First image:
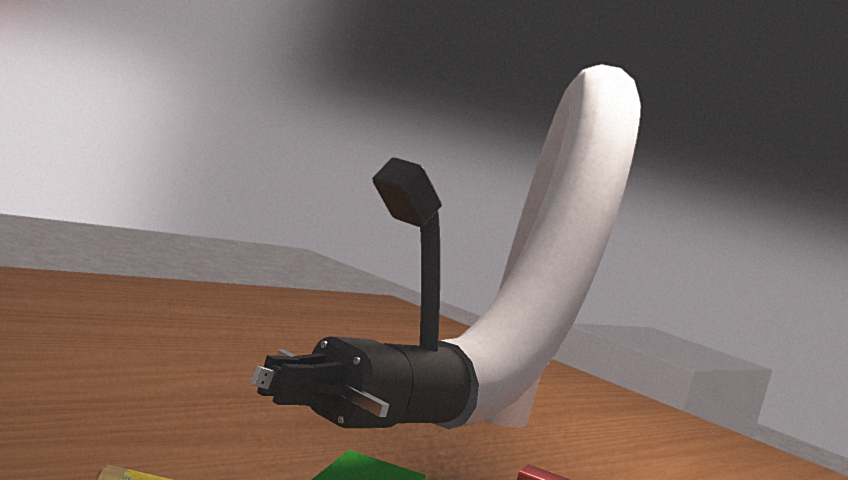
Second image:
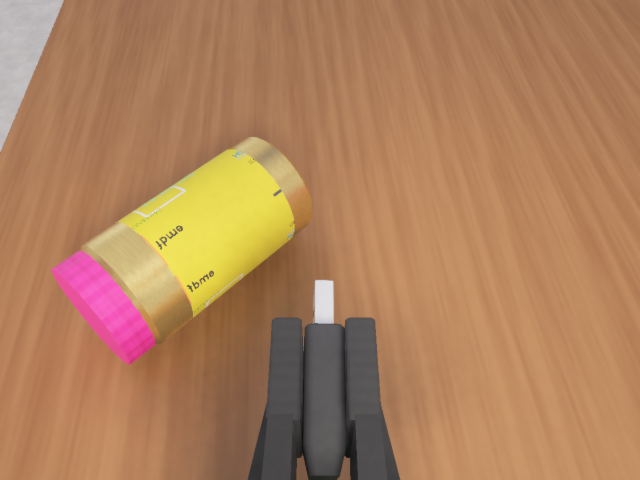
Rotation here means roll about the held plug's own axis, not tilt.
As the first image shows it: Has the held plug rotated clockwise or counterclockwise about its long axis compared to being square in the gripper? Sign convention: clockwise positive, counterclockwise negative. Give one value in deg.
-2.3
